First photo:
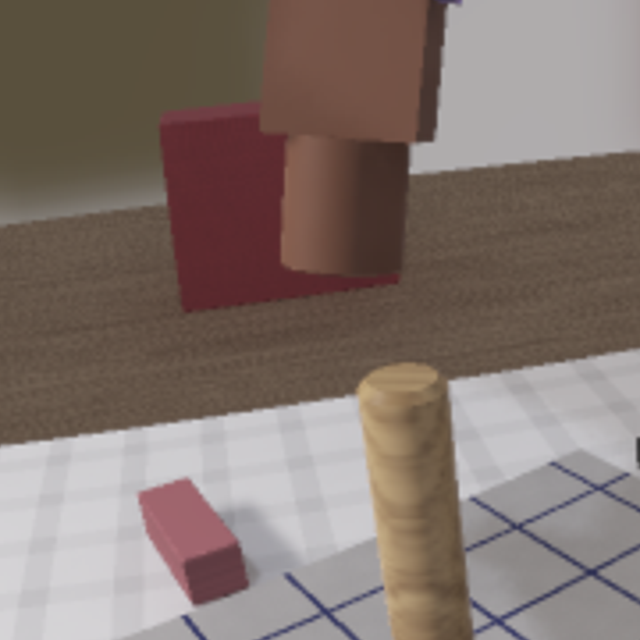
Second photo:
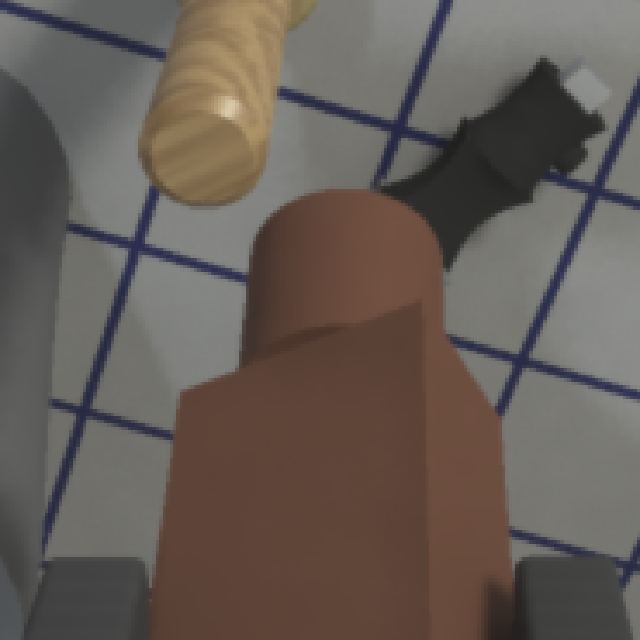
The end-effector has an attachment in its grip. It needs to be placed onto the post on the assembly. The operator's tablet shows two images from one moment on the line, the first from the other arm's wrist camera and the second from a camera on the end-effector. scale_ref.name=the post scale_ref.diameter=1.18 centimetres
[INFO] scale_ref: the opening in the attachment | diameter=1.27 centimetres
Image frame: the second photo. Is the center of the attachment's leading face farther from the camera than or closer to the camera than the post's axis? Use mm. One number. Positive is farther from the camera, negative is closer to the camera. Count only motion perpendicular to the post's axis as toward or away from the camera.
+3.0
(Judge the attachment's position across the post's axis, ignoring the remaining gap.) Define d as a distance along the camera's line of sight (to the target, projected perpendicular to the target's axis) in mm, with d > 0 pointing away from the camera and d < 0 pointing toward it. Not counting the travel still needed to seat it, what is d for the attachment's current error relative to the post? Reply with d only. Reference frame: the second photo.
3.0
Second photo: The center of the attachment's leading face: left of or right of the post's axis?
Right
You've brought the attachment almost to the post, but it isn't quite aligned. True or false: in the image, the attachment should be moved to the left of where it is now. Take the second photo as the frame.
True
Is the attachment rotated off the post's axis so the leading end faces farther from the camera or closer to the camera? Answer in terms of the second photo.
Closer
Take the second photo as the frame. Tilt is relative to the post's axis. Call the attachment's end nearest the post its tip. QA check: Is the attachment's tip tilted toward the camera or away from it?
The tip is tilted 12° toward the camera.
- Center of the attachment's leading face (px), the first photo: [341, 266]
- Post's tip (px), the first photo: [402, 377]
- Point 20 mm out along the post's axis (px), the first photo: [388, 225]
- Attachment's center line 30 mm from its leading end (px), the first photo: [357, 39]
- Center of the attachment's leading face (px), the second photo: [346, 263]
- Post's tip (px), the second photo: [201, 156]
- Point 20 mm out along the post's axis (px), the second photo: [177, 258]
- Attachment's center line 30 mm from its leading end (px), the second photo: [337, 531]
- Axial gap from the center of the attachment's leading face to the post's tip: 11.3 mm
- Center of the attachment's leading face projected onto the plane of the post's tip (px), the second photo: [348, 205]
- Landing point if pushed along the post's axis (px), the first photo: [350, 345]
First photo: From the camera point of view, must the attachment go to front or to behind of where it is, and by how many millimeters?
To front, 12.6 mm
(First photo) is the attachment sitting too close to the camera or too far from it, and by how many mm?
too far from the camera, 12.6 mm
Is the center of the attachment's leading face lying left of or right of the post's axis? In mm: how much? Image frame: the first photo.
Left, 6.4 mm
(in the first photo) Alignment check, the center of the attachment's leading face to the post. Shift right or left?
Right
